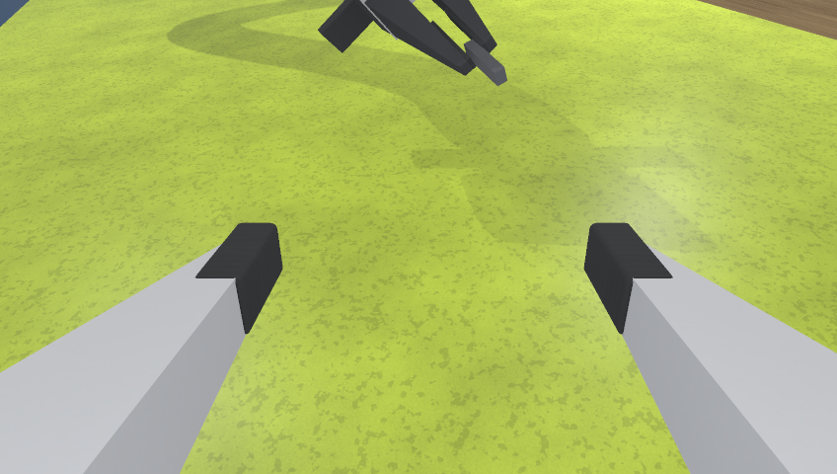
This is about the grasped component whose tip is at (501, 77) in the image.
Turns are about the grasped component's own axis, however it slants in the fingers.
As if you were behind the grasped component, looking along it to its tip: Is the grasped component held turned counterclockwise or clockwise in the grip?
Counterclockwise

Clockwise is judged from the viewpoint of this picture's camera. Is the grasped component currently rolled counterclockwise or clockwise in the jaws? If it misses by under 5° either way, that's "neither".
Clockwise

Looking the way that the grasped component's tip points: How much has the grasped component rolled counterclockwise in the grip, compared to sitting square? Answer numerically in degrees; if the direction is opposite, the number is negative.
19
